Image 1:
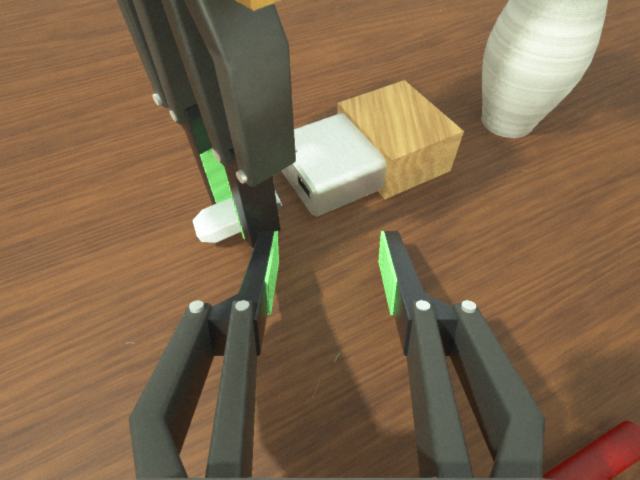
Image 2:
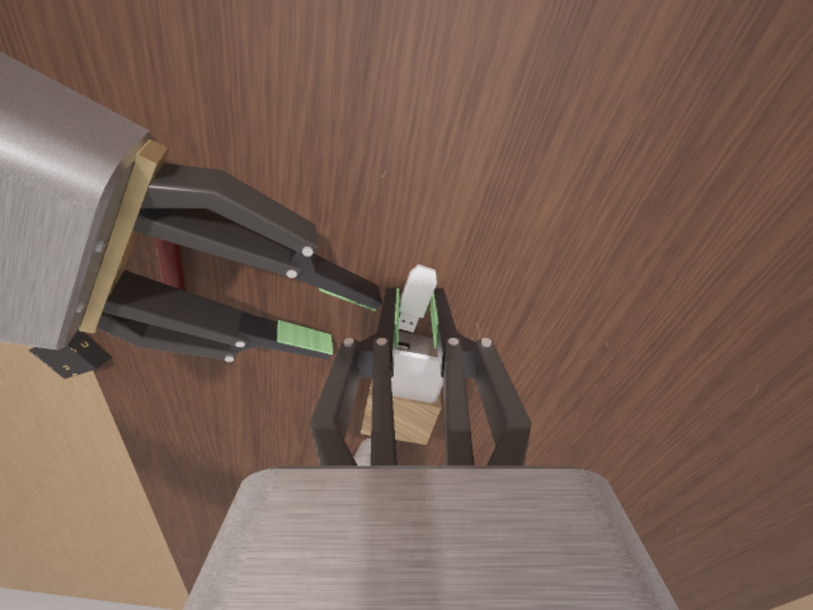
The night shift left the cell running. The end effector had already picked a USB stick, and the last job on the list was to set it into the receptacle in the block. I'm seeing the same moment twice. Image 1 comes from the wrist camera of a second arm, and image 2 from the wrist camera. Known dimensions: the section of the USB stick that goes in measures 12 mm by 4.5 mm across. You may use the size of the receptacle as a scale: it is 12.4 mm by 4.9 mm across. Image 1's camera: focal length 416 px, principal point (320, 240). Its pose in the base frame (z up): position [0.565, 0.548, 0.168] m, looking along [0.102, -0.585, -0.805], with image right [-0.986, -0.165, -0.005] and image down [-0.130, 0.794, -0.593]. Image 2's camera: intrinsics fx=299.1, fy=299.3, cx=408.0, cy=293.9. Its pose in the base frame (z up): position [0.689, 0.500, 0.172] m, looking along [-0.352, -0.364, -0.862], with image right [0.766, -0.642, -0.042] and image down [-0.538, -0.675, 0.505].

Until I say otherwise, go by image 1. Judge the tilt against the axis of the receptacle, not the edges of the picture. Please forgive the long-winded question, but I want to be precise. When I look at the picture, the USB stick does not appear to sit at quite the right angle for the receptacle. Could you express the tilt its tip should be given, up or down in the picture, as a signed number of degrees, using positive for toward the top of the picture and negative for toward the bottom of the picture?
-2°
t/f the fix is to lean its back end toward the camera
true
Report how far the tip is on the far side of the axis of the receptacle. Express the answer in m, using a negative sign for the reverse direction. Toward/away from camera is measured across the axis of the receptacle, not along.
-0.0006
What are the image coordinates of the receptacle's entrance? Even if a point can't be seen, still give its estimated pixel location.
(303, 186)
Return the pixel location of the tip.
(277, 196)
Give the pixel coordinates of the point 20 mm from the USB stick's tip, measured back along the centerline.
(239, 212)
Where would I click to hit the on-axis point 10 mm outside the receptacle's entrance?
(285, 193)
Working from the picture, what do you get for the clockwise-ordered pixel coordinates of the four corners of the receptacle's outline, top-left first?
(297, 175), (309, 191), (309, 198), (298, 182)
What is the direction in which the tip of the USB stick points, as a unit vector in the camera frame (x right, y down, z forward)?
[0.91, -0.41, 0.07]
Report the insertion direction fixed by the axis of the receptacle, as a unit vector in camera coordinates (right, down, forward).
[0.88, -0.39, 0.28]
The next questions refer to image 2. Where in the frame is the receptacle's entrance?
(400, 344)
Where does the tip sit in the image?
(404, 328)
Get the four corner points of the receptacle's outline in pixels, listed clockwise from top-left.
(391, 340), (409, 343), (409, 348), (391, 345)
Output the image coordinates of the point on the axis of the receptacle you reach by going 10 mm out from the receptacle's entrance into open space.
(403, 332)
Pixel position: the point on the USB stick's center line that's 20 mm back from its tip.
(414, 300)
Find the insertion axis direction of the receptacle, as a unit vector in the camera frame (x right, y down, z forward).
[-0.21, 0.84, 0.50]
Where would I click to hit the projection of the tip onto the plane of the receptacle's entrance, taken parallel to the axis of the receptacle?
(400, 345)
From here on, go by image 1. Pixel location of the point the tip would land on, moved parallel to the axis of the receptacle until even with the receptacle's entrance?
(304, 185)
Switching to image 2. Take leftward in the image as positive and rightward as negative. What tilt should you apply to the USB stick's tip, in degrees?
-6°
